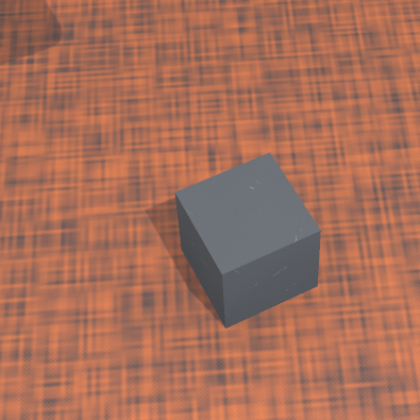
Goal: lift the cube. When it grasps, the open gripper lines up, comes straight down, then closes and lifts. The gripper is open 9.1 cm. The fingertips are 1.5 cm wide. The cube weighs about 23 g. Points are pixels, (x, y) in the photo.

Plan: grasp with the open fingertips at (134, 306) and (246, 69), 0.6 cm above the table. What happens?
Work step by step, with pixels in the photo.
Way in: clear.
The fingers overlap it by 2.3 cm from their tips.
They only catch its edge, so the first finger pushes it aside.
Answer: A finger catches its edge, and pushes it aside.
